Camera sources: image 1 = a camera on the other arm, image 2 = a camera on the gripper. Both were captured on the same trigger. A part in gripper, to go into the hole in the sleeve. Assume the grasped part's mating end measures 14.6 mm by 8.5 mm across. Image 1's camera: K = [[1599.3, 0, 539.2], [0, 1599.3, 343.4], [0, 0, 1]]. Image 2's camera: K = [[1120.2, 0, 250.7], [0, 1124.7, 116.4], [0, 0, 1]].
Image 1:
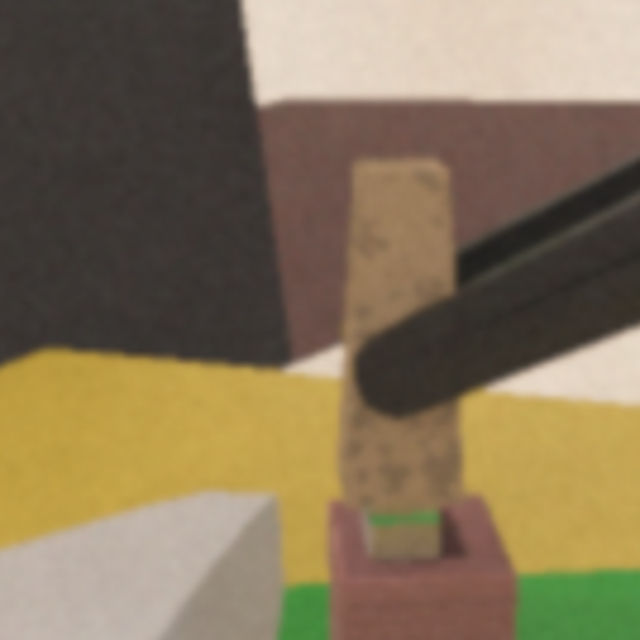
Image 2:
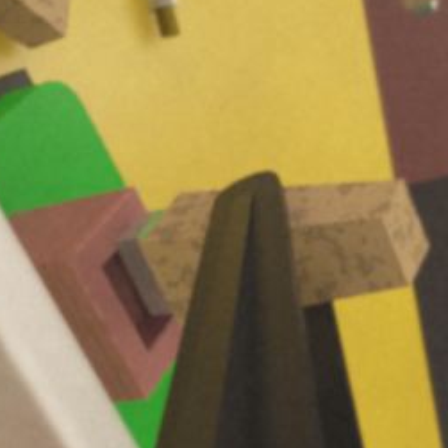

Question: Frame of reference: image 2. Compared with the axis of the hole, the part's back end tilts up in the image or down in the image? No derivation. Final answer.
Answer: Down
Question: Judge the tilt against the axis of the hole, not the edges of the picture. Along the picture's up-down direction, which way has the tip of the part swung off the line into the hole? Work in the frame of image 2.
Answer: Upward
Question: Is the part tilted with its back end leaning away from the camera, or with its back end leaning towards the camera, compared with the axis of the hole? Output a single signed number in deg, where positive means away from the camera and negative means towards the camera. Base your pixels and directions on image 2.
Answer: 1.1
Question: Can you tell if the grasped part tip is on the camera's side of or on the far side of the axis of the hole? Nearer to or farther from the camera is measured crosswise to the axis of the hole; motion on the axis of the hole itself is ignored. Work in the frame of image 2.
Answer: Far side
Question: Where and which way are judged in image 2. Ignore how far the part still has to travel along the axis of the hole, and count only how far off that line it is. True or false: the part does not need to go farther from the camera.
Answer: True
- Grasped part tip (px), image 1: (398, 540)
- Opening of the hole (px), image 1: (417, 533)
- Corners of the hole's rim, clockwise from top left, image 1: (371, 511), (450, 508), (467, 557), (382, 561)
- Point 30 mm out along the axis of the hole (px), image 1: (420, 306)
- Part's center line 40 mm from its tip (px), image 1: (400, 225)
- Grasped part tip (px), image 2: (144, 264)
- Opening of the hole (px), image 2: (142, 290)
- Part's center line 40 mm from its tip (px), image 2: (360, 237)
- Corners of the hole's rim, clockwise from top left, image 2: (134, 230), (178, 311), (149, 351), (103, 267)
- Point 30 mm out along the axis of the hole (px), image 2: (297, 265)
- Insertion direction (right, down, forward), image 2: [-0.82, 0.20, 0.53]
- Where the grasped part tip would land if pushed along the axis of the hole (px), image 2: (141, 264)
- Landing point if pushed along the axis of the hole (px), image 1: (398, 544)
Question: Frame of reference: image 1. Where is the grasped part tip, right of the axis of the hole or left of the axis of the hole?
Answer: Left
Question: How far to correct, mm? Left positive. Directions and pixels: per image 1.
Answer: -2 mm
